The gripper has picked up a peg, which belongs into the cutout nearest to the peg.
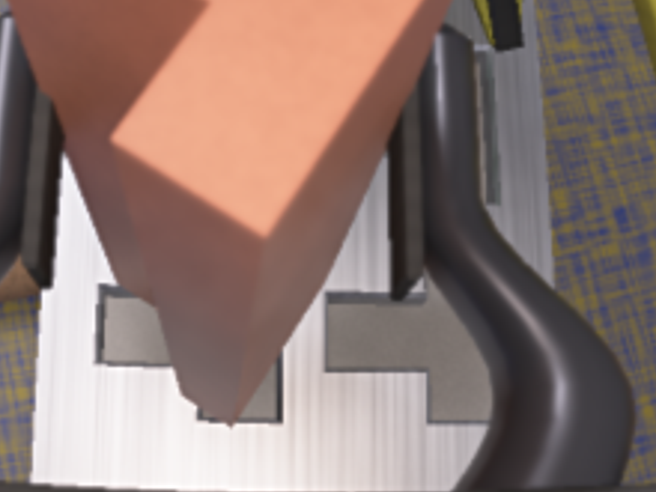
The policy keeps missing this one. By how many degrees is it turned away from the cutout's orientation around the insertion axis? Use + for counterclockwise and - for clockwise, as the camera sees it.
-31°

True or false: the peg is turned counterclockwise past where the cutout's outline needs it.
False

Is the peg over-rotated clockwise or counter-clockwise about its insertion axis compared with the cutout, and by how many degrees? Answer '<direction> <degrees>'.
clockwise 31

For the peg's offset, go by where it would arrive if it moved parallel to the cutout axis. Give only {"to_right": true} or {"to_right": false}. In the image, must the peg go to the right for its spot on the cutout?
{"to_right": false}
